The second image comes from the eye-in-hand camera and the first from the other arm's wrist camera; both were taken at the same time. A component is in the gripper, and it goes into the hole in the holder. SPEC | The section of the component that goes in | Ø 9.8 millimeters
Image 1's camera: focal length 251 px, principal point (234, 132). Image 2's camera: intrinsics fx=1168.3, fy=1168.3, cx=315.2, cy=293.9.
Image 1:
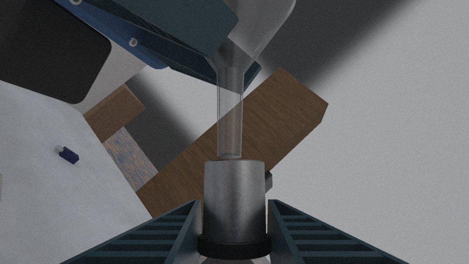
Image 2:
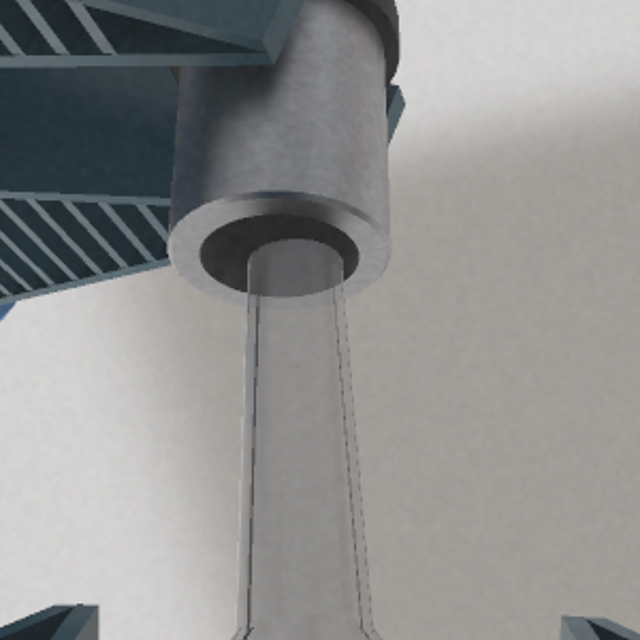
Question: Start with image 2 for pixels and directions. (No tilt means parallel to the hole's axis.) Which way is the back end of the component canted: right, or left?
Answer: It's canted right.
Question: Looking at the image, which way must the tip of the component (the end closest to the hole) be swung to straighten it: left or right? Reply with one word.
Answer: right
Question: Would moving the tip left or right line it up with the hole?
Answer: left
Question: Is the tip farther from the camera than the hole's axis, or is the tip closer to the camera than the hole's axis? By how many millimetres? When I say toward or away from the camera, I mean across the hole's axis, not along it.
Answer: 2 mm closer
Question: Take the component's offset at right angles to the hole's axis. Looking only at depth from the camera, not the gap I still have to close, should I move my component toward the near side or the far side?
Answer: Toward the far side.
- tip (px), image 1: (229, 156)
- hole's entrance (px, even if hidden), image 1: (234, 162)
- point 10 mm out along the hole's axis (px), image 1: (234, 131)
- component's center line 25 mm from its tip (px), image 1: (230, 87)
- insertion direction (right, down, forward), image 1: [0.00, 0.98, -0.21]
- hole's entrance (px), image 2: (279, 258)
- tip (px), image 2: (295, 264)
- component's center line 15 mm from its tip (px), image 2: (299, 431)
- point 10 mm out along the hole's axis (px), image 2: (277, 363)
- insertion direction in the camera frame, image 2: [0.00, -0.87, 0.49]
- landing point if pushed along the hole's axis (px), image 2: (295, 244)
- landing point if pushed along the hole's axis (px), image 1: (229, 162)
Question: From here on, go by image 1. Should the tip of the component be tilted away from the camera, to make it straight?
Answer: Yes
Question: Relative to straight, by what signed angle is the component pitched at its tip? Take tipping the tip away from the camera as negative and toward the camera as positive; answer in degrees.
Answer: +2°
